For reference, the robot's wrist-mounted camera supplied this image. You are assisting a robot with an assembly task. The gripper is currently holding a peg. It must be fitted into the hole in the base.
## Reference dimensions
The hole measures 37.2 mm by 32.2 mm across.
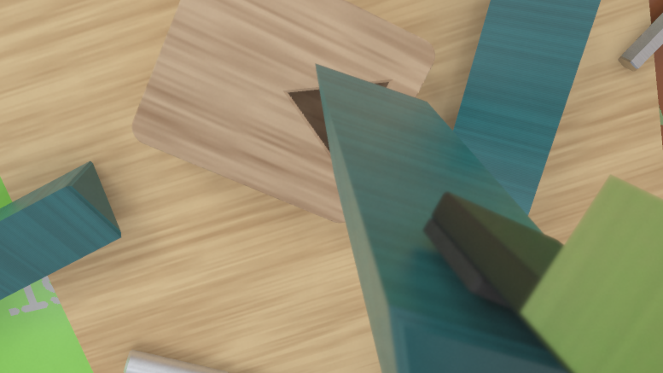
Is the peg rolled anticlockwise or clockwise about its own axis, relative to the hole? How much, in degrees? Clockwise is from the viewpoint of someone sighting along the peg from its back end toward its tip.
clockwise, 24 degrees
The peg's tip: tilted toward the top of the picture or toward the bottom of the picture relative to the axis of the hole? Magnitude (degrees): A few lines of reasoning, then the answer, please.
Tip at [358, 113]
50 mm back along its center line: [388, 180]
If it were straight, that would be at [405, 152]
The difference has a component of 27.8 px toward the bottom of the picture
At about 4.31 px/mm, that's 27.8 / 4.31 = 6.5 mm
Its back end leans asin(6.5 / 50) = 7° that way, so its tip points toward the top of the picture
Final answer: up, 7 degrees
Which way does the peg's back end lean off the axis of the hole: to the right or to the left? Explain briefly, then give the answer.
Tip at [358, 113]
50 mm back along its center line: [388, 180]
If it were straight, that would be at [405, 152]
The difference has a component of 15.2 px to the left
At about 4.38 px/mm, that's 15.2 / 4.38 = 3.5 mm
Its back end leans asin(3.5 / 50) = 4° that way, so its tip points to the right
Final answer: left
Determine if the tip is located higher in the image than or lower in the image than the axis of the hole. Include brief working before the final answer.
Tip at [358, 113], hole at [340, 116]
Gap along the axis ≈ 31.1 mm
Pushed straight in, it lands at [339, 98]
Its miss has a component of 18.7 px toward the top of the picture
Scale that way ≈ 2.74 px/mm
Offset = 18.7 / 2.74 = 6.8 mm
Final answer: higher
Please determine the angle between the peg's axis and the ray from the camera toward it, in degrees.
19 degrees
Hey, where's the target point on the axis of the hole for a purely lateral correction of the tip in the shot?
[359, 135]
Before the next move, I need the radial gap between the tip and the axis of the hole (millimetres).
6.9 mm
